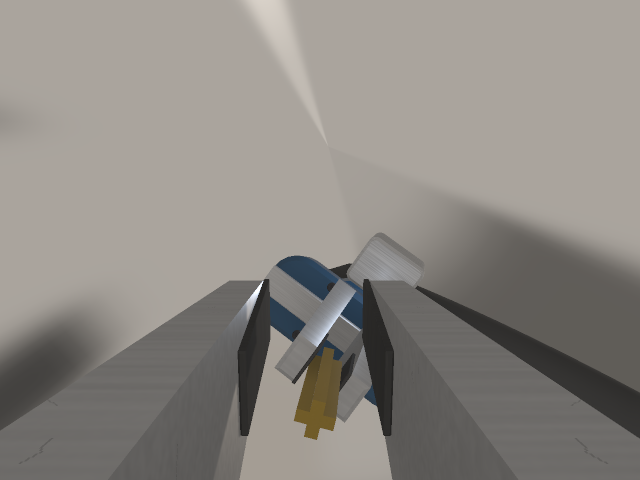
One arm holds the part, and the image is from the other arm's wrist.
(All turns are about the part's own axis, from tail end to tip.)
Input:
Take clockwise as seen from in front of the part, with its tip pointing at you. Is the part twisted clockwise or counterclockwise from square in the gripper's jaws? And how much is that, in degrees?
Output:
counterclockwise, 22°
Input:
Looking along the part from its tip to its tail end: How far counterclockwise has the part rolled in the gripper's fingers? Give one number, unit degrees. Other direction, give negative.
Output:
22
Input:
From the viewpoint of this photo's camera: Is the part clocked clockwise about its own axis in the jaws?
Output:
no
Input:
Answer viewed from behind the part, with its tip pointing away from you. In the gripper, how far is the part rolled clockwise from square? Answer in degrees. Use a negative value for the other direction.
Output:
22
